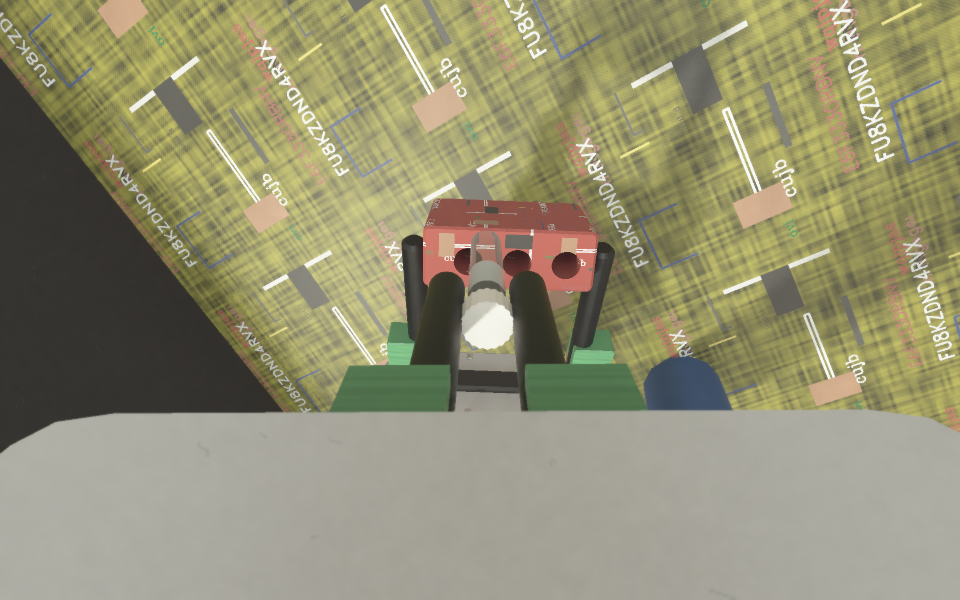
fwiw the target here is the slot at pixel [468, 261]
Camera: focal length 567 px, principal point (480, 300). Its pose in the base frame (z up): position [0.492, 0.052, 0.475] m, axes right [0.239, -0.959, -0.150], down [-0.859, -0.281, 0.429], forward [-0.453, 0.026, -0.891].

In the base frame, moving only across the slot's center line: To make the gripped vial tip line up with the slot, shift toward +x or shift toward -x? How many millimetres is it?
-x, 18.7 mm

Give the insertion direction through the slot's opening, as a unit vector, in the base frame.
[-0.07, 0.13, -0.99]

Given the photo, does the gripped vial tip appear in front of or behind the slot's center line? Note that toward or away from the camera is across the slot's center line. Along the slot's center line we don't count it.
In front

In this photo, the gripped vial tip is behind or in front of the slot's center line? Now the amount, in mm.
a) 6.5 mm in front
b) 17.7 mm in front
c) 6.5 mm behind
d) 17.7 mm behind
b

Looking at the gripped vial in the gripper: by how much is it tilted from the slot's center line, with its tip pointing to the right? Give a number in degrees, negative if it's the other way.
0

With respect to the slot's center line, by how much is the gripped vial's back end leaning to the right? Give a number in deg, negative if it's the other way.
0

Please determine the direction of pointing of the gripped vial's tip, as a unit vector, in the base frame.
[-0.07, 0.13, -0.99]

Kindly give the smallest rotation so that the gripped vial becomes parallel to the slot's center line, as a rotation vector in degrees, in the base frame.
[0, 0, 0]

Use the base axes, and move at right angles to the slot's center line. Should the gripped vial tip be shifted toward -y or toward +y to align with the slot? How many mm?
+y, 3.5 mm

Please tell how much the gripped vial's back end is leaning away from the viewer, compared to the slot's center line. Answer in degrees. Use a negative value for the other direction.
0
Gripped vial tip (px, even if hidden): (485, 243)
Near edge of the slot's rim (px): (468, 248)
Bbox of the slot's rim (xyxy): [453, 248, 482, 275]
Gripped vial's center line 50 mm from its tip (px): (486, 290)
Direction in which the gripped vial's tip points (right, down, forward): [0.00, -0.40, 0.92]
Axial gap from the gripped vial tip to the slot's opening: 26.9 mm
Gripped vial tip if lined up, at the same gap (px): (466, 283)
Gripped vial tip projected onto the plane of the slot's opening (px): (485, 225)
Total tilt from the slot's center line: 0°
